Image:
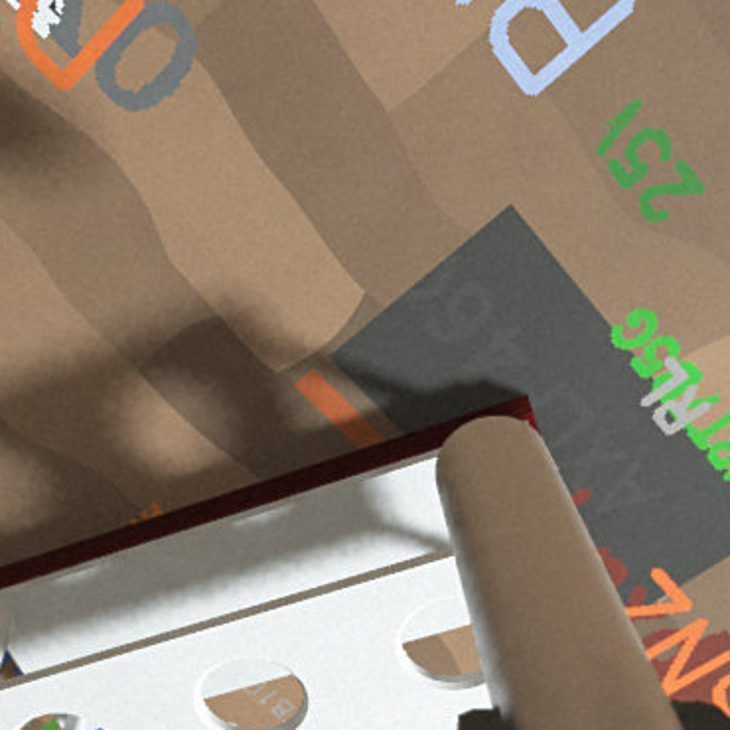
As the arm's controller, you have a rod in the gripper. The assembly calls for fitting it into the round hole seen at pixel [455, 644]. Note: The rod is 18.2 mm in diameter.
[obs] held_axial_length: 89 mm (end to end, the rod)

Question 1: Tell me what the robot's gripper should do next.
Swing the rod's tail end 3 degrees left and 5 degrees away from the camera, pivoting on its leading end. Move the rod 11.1 mm left and 47.6 mm away from the camera. Then push it straight in.

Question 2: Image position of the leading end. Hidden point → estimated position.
(490, 464)

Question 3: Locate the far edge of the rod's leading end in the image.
(496, 504)

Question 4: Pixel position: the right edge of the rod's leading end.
(536, 455)

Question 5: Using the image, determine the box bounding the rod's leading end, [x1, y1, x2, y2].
[444, 422, 536, 505]

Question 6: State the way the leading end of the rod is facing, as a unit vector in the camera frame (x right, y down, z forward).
[0.00, -0.49, 0.87]

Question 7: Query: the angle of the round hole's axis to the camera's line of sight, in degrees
40 degrees

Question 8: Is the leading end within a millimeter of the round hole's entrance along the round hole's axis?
no

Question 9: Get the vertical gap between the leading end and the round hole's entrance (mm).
14.3 mm

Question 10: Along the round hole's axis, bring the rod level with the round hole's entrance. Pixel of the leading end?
(481, 423)

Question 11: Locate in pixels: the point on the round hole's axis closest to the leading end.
(462, 693)
